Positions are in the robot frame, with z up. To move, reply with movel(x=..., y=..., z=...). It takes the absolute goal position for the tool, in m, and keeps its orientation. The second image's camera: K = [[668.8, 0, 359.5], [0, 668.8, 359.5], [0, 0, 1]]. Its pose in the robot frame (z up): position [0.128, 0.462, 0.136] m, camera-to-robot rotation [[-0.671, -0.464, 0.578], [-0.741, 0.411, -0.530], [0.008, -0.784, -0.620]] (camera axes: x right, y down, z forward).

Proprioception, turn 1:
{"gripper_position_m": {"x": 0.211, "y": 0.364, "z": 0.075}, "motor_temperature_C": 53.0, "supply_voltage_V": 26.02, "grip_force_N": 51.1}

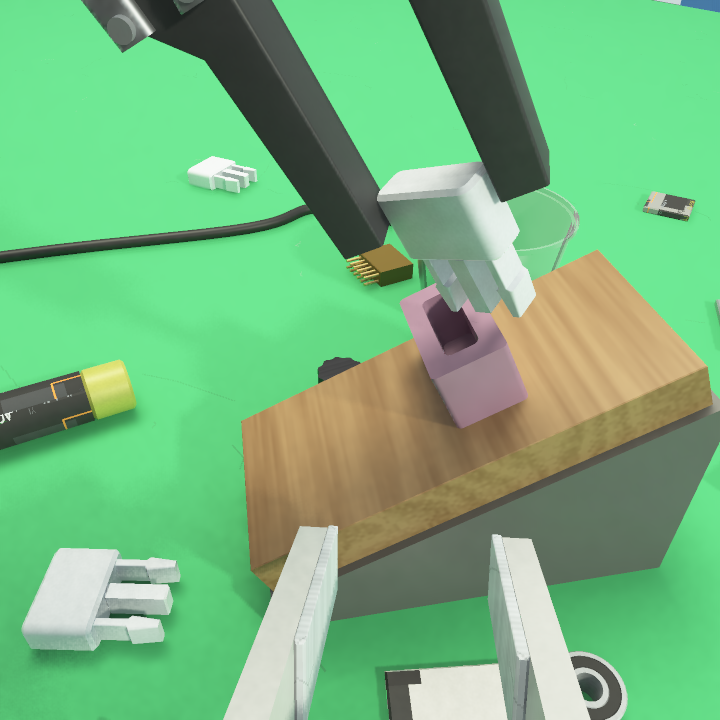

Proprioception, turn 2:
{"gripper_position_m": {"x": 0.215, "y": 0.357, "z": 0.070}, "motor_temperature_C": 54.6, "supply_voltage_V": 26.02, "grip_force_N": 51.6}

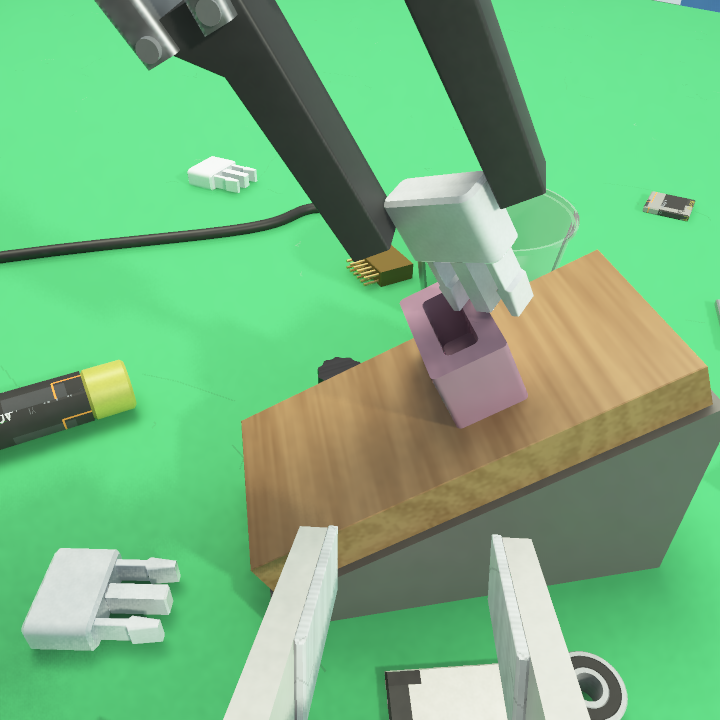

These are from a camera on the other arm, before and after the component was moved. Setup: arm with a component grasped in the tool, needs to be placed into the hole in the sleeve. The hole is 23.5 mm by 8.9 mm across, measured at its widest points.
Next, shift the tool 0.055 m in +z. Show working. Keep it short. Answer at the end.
Now at {"x": 0.215, "y": 0.357, "z": 0.070}
Move by {"x": 0.000, "y": 0.000, "z": 0.055}
x: 0.215 + 0.000 = 0.215
y: 0.357 + 0.000 = 0.357
z: 0.070 + 0.055 = 0.125
So: movel(x=0.215, y=0.357, z=0.125)
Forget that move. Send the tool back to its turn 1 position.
movel(x=0.211, y=0.364, z=0.075)
